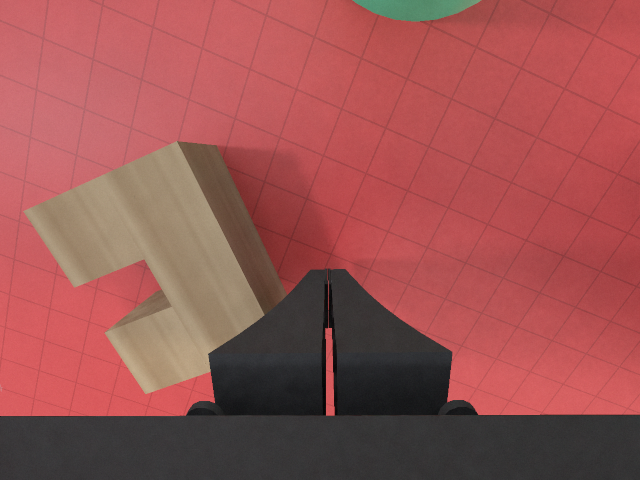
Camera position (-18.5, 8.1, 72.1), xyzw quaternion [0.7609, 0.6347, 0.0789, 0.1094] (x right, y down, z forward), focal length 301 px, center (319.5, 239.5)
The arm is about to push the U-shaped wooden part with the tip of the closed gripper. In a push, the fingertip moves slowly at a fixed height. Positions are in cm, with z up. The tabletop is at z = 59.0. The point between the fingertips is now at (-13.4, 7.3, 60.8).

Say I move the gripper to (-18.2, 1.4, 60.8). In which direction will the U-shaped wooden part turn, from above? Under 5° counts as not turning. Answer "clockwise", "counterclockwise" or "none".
counterclockwise
